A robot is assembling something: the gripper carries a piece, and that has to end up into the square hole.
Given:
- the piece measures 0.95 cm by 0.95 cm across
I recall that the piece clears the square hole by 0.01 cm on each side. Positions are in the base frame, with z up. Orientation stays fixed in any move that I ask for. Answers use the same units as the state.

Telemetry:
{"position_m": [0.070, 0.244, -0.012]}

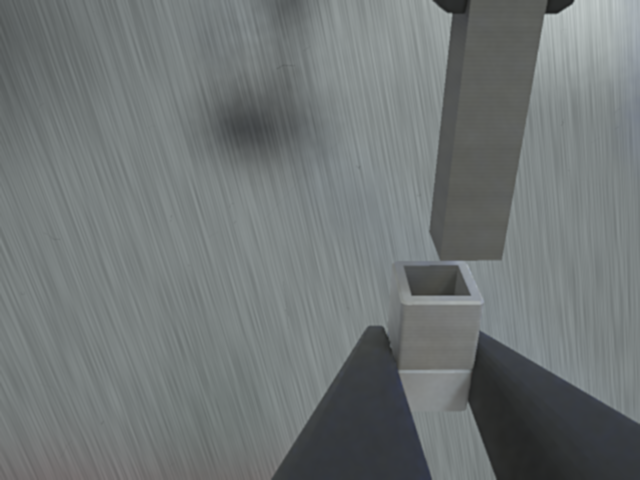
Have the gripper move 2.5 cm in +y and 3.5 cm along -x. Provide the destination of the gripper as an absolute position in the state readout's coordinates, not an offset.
[0.035, 0.269, -0.012]
